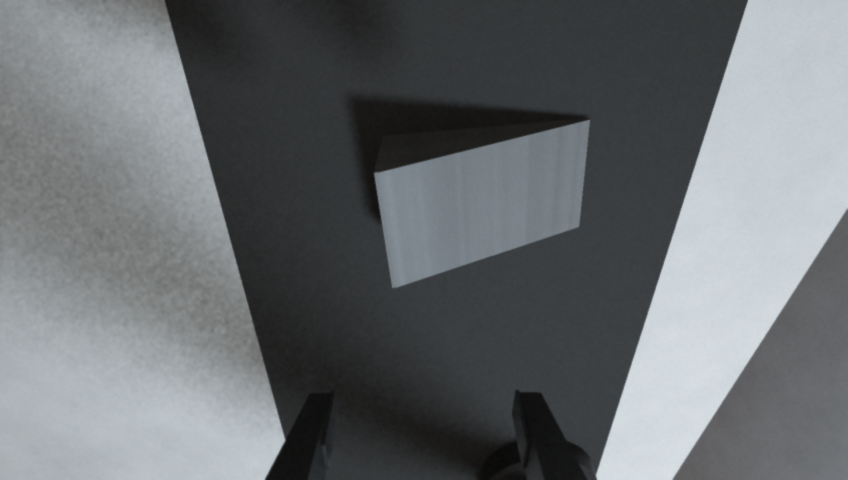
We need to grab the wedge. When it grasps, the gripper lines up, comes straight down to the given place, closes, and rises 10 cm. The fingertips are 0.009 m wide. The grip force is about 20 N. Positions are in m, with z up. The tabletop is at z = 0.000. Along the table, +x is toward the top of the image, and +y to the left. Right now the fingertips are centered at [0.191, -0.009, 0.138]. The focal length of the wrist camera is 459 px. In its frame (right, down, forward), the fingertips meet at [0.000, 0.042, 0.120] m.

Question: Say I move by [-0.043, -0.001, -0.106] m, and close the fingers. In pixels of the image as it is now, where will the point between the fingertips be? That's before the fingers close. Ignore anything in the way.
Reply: [426, 285]

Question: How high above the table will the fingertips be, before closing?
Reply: 0.031 m

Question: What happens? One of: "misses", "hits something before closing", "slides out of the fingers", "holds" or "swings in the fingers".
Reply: misses

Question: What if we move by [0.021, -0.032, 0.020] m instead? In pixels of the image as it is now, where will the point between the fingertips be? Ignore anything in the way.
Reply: [585, 414]

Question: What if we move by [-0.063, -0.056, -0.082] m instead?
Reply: [539, 348]

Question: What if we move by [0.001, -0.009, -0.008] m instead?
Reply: [458, 376]

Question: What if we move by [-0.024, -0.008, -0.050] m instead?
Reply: [447, 336]

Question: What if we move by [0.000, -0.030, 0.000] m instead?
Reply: [539, 401]

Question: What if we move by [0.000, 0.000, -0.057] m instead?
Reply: [425, 273]

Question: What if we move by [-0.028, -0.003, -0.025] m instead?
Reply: [434, 394]
